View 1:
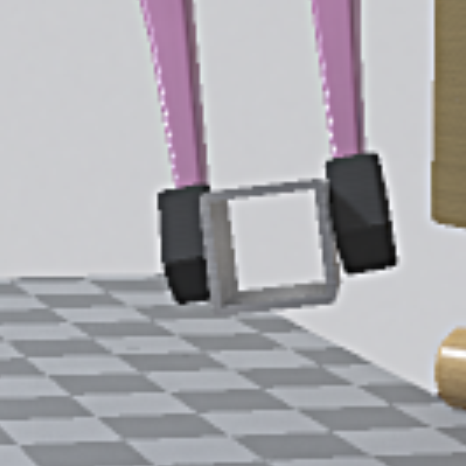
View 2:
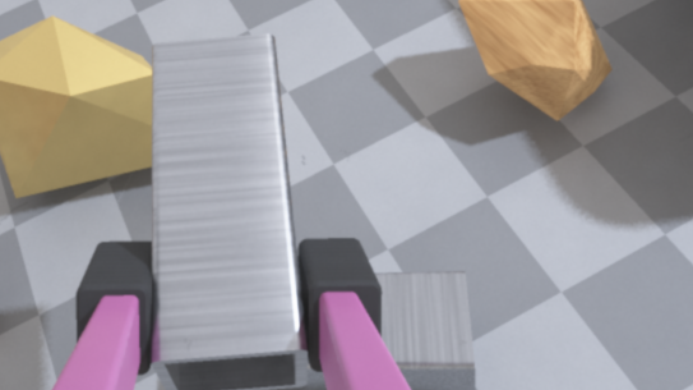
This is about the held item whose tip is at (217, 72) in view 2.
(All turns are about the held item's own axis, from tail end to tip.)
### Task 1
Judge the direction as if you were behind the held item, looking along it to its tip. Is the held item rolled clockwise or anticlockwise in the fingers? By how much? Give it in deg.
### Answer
Anticlockwise, 4°
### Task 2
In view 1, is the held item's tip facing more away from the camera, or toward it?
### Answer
Toward
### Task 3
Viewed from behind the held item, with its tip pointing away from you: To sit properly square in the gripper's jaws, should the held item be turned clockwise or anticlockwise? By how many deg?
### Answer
Clockwise, 4°
